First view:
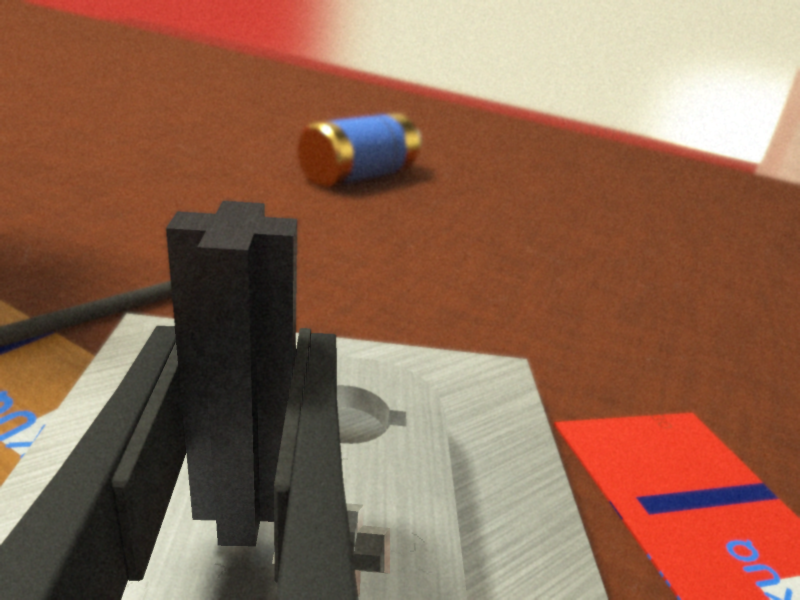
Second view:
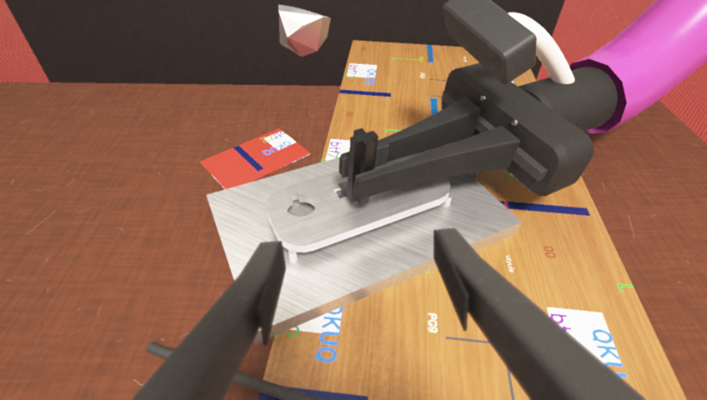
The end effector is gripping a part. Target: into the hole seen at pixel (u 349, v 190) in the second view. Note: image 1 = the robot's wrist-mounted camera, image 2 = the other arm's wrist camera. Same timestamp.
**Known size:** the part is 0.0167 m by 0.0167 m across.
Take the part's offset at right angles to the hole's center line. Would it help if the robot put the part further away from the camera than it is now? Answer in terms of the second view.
Yes

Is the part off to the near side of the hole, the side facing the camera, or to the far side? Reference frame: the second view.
near

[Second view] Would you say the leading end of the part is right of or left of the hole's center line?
Right

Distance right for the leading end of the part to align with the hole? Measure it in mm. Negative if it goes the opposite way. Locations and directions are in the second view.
-7.4

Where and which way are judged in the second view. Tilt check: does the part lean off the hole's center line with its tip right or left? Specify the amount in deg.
2 degrees left

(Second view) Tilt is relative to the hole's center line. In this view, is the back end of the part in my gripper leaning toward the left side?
No

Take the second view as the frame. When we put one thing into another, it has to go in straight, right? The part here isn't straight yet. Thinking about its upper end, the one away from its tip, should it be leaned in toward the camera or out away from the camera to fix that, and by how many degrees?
Out away from the camera, 3 degrees.
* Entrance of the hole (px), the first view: (333, 544)
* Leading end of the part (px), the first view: (244, 507)
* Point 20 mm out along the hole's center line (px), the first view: (344, 462)
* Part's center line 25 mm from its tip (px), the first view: (240, 393)
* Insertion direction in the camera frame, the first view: [-0.14, 0.87, 0.47]
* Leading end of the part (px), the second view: (359, 196)
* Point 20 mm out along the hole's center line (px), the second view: (349, 169)
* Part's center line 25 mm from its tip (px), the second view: (361, 171)
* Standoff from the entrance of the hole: 7.4 mm
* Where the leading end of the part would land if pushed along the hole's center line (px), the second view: (358, 204)
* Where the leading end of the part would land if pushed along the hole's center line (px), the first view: (243, 536)
